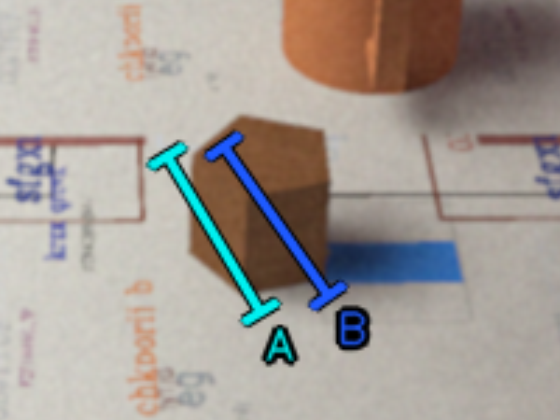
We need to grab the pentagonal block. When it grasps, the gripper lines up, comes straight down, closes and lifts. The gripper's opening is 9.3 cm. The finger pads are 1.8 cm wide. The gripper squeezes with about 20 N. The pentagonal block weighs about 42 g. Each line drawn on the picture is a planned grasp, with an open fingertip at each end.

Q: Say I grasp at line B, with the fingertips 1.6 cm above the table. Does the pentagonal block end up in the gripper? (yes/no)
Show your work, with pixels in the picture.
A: Open fingertips: (223, 146) and (328, 295)
Way in: clear.
The fingers overlap it by 2.7 cm from their tips.
Width at the pads: 4.8 cm
Once gripped, the pads press on it head-on.
Weight: about 42 g
Center of mass: (264, 204), 0.4 cm horizontally from the middle of where it's gripped
The pads can hold that.
Answer: yes
